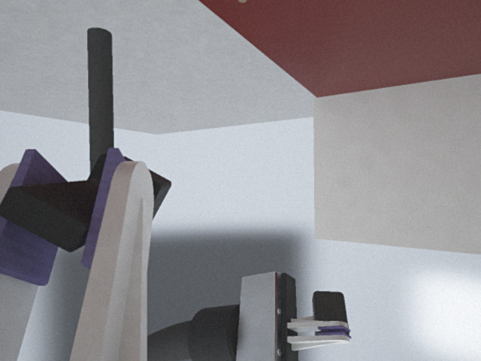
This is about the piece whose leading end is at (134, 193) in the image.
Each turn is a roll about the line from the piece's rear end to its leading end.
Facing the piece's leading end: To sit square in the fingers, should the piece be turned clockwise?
yes
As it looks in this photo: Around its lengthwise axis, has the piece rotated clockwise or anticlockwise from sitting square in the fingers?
clockwise
